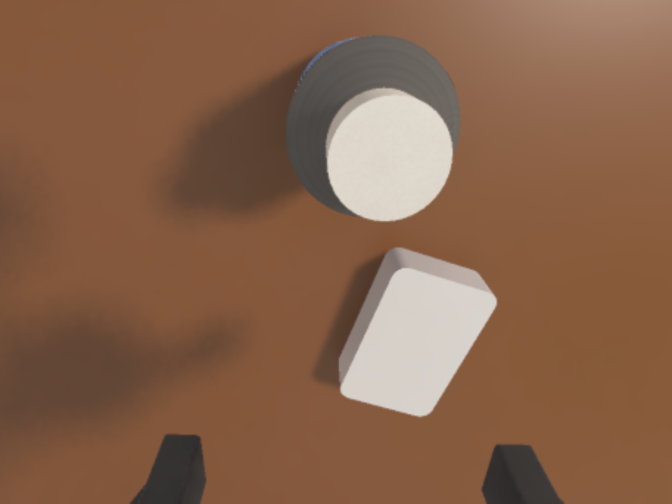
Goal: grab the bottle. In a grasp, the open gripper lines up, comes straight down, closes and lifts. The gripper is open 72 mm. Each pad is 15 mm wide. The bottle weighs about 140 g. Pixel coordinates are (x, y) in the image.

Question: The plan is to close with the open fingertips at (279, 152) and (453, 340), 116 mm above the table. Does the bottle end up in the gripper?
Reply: No
